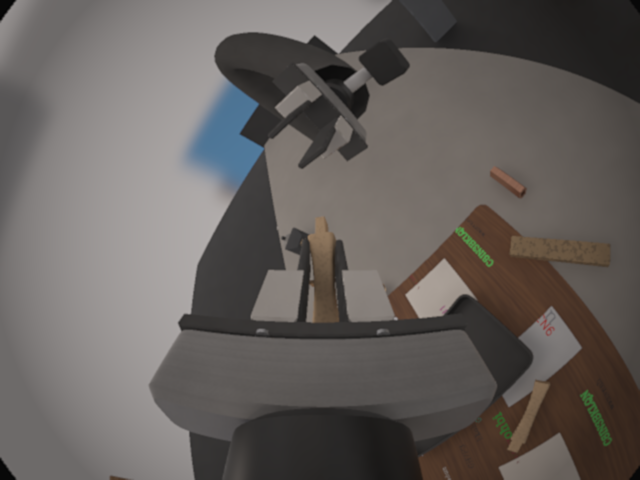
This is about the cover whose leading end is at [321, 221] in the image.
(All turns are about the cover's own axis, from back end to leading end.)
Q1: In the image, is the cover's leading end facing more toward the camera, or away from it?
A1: away
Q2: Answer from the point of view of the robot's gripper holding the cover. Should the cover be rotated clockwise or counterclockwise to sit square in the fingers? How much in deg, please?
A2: clockwise, 12°
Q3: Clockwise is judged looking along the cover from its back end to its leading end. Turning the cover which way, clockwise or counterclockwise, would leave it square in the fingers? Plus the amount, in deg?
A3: clockwise, 12°
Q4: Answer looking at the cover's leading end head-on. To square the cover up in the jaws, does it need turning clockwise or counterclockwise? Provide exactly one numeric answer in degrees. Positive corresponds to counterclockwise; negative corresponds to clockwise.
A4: 12
